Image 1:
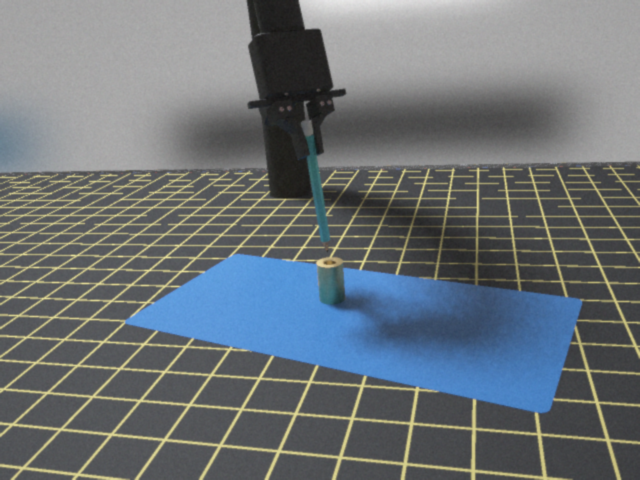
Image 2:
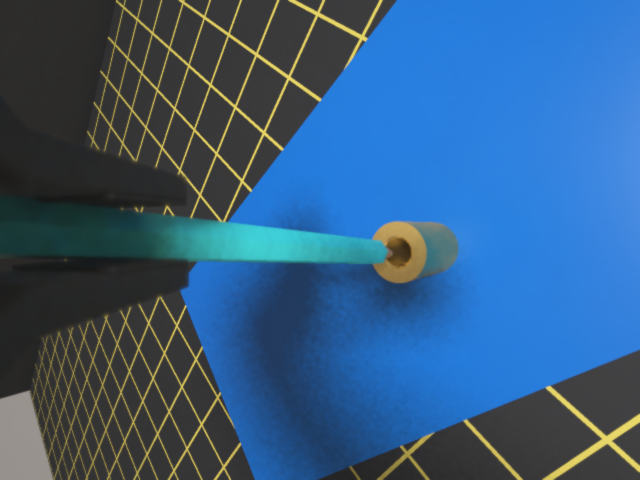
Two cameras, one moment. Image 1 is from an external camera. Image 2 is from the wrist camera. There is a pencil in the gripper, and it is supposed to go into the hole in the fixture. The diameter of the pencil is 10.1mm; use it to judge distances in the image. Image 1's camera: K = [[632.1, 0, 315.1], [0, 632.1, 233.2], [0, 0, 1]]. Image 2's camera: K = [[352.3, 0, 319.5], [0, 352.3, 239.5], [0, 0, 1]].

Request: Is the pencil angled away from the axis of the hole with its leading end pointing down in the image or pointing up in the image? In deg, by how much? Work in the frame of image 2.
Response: 5.2° down
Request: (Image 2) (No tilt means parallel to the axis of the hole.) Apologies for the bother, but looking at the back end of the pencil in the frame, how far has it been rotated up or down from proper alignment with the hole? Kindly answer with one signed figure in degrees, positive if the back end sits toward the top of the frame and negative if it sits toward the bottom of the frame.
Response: +5.2°
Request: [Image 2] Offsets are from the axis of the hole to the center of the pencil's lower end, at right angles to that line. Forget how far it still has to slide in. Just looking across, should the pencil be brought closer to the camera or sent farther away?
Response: farther away
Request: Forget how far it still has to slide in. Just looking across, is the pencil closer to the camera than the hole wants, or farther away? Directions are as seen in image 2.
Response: closer
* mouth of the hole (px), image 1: (329, 262)
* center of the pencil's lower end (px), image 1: (327, 252)
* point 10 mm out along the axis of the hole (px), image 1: (329, 253)
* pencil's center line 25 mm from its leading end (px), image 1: (324, 230)
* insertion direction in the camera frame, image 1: [0.08, 0.94, 0.33]
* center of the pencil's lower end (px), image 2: (393, 253)
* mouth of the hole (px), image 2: (396, 252)
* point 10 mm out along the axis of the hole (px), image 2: (386, 253)
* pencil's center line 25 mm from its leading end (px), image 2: (361, 251)
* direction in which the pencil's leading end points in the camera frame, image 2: [0.63, 0.06, 0.77]
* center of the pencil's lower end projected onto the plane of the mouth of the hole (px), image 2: (403, 252)
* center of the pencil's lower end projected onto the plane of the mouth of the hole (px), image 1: (328, 261)
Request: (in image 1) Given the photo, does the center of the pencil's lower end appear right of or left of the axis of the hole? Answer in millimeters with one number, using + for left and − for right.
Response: 1
